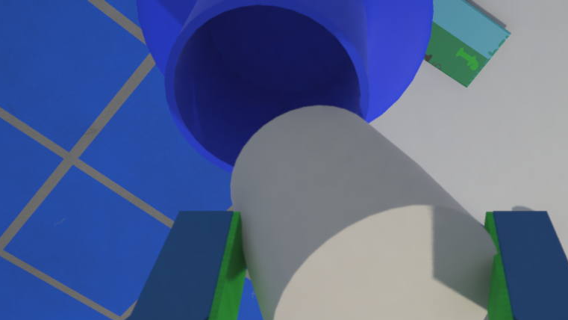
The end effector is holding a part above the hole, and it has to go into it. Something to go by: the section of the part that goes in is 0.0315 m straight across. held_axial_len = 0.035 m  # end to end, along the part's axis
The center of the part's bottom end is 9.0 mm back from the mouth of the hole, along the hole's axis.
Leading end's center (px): (310, 179)
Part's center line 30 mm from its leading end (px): (376, 285)
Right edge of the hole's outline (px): (358, 112)
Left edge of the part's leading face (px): (230, 180)
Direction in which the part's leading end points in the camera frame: [-0.38, -0.53, 0.76]
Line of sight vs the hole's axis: 27°
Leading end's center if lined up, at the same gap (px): (262, 120)
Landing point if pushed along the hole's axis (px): (312, 152)
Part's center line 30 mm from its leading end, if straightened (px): (298, 295)

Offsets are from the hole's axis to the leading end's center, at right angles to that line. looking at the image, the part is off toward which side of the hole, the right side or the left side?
the right side

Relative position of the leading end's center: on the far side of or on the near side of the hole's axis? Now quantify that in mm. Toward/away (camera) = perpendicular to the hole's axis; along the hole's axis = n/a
Far side, 9.7 mm

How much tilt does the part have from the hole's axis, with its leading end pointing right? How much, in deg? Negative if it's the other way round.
-21

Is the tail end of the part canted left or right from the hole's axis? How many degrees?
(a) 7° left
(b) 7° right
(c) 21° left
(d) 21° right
d
